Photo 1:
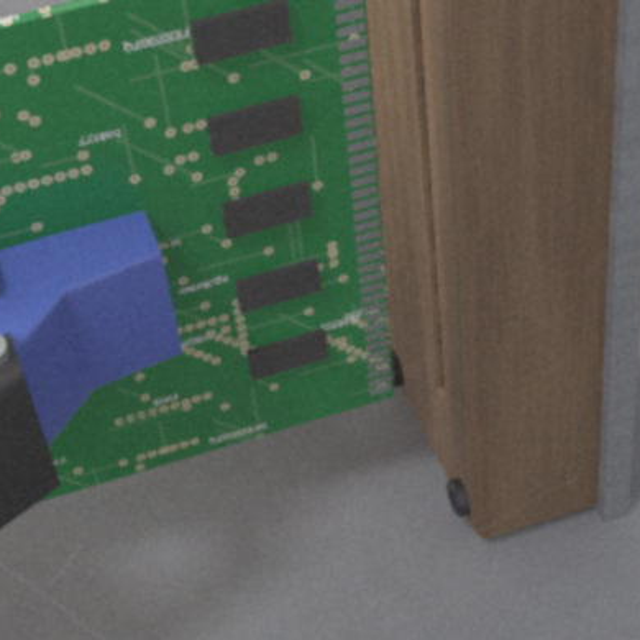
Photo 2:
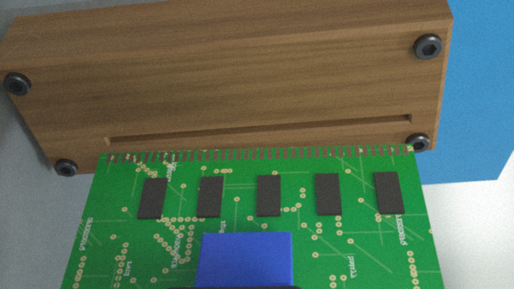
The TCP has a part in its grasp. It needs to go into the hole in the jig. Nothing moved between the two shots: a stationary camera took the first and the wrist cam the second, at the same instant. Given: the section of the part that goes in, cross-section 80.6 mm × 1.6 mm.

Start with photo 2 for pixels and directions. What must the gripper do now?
Twist the part 4° counterclockwise, as seen from its tail end. Then guide it straight in.
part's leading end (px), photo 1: (378, 197)
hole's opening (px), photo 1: (427, 185)
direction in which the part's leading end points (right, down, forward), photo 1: [0.94, -0.30, 0.18]
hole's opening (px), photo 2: (253, 130)
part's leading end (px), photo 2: (253, 150)
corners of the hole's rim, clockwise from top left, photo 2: (110, 138), (405, 116), (404, 122), (113, 144)
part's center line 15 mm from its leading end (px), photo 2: (251, 195)
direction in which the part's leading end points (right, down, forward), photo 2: [0.03, -0.73, 0.68]
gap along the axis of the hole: 7.1 mm
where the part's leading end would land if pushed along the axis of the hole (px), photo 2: (254, 130)
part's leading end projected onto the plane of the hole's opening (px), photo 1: (427, 183)
